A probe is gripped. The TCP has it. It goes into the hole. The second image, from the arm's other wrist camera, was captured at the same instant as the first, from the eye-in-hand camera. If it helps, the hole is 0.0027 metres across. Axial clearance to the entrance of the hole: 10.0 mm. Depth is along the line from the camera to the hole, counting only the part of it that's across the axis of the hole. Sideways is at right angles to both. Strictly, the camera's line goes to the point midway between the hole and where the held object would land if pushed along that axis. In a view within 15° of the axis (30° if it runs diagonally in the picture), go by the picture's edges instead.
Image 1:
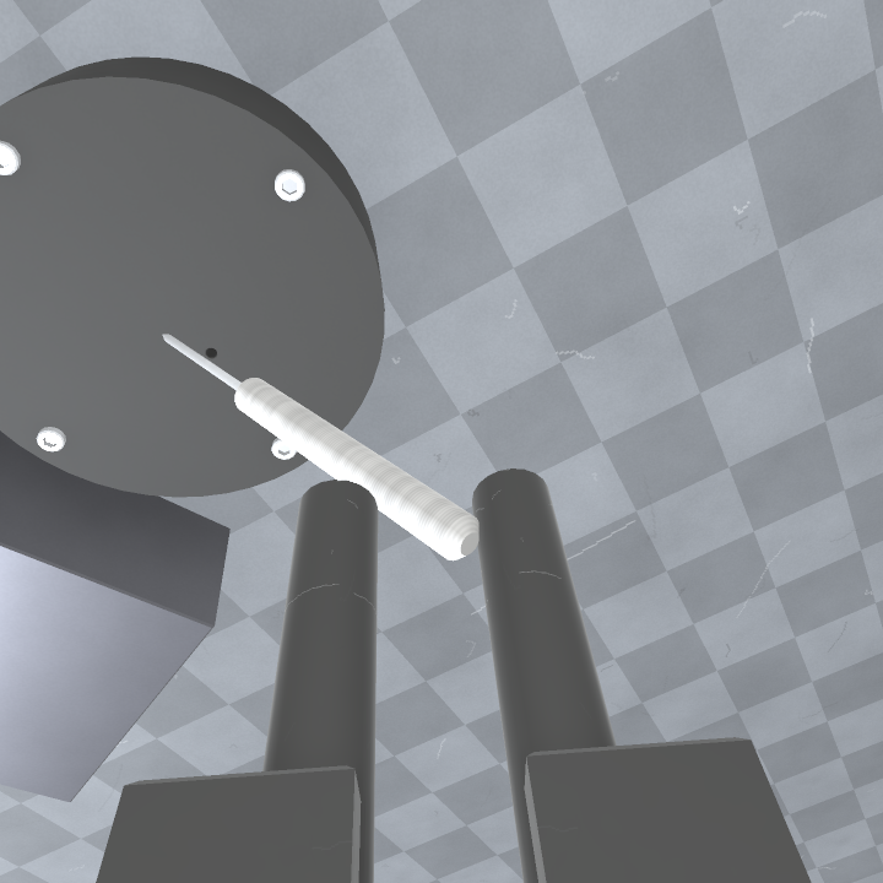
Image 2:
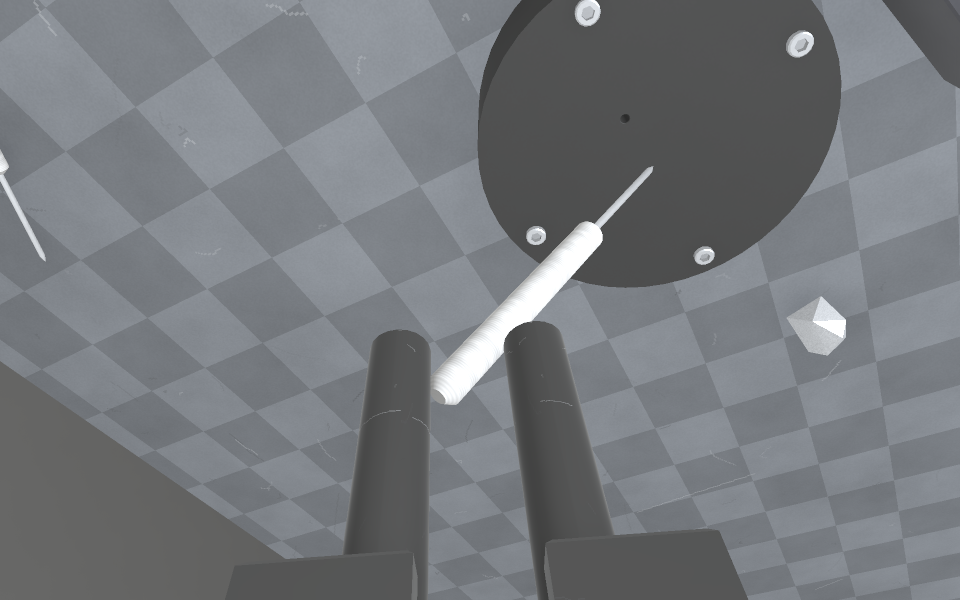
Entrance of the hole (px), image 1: (211, 353)
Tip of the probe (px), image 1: (163, 334)
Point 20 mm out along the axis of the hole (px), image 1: (200, 393)
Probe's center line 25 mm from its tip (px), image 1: (213, 369)
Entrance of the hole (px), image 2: (625, 118)
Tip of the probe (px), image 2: (652, 166)
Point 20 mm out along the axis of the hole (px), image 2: (638, 147)
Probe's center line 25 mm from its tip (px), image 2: (616, 205)
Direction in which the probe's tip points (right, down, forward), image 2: [0.57, -0.55, 0.61]
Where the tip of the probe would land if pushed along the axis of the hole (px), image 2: (645, 151)
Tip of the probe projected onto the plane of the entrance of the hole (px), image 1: (170, 316)

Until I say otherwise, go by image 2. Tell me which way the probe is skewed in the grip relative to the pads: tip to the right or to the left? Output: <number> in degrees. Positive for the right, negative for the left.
38

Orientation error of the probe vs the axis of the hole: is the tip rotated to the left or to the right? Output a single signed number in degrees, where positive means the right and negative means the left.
30

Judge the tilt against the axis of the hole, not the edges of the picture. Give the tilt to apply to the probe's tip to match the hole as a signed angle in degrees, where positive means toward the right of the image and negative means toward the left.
-30°

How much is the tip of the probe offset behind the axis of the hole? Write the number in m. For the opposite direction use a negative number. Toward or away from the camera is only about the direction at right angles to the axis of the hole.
0.013
